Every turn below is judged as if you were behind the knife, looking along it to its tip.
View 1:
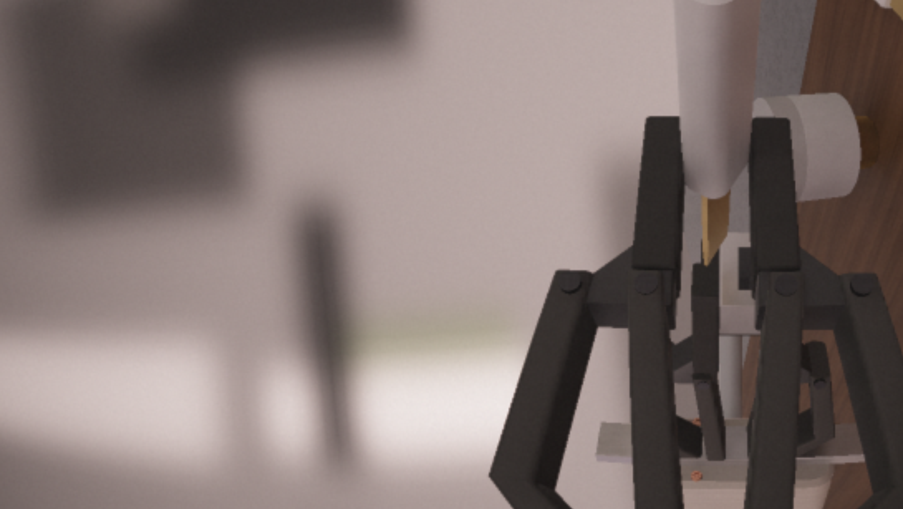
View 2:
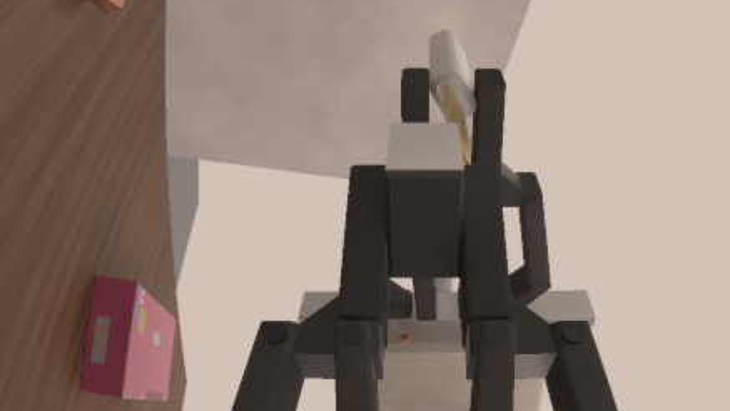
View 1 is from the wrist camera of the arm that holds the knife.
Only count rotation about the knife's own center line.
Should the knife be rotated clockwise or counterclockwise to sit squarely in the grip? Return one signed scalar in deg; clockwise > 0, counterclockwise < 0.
-29
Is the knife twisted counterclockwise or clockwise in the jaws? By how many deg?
clockwise, 29°
